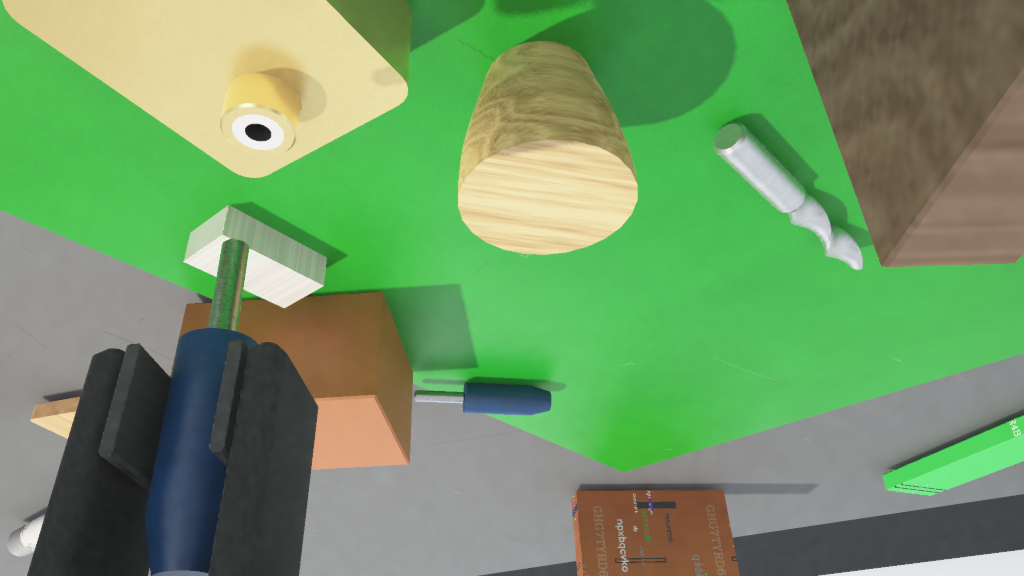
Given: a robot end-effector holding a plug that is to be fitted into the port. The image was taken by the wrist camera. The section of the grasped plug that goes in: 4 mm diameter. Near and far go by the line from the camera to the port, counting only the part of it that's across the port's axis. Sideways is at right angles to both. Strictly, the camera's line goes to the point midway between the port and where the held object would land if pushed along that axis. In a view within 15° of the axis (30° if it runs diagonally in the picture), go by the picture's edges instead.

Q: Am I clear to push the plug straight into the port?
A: Yes. It's lined up and straight, so push it straight in.
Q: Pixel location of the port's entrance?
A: (258, 132)
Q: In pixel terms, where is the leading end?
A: (236, 243)
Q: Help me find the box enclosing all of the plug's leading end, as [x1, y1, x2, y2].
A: [226, 238, 245, 249]
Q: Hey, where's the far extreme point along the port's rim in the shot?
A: (256, 140)
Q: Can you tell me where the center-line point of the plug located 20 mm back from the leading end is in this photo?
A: (217, 360)
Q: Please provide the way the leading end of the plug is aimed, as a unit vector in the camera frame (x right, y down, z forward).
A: [-0.07, -0.84, 0.54]
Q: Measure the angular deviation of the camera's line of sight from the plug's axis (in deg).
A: 55
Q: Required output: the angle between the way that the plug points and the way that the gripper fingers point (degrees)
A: 2
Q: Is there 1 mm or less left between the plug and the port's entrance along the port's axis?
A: no
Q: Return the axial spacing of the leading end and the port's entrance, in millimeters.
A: 23.3
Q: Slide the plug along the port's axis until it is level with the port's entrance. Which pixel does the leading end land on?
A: (257, 132)
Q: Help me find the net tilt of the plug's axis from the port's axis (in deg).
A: 2
